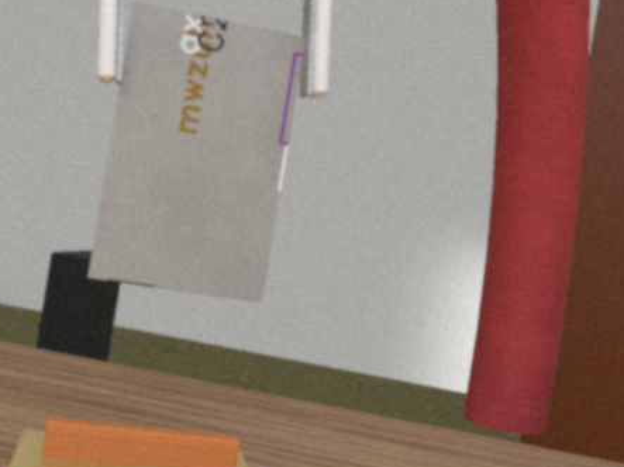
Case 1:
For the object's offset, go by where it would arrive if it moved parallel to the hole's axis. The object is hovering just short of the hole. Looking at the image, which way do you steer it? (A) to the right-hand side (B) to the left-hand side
B

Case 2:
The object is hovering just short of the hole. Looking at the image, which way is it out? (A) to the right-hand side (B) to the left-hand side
A

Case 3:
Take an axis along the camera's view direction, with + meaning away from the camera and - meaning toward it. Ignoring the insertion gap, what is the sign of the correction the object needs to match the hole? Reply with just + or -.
+
